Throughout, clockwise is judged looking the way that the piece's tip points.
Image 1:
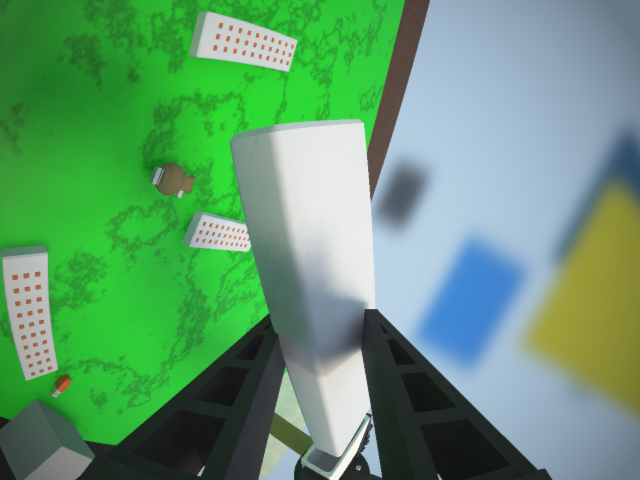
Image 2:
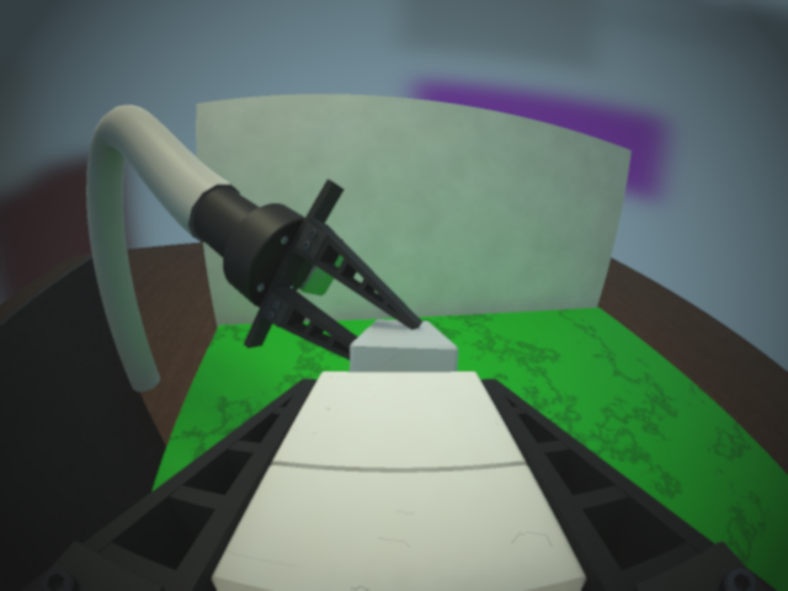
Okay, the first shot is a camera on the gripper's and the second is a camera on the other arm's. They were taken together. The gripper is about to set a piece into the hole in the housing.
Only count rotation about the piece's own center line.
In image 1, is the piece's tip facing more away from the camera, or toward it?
Away
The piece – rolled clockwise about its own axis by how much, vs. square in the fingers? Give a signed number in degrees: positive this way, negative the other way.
29
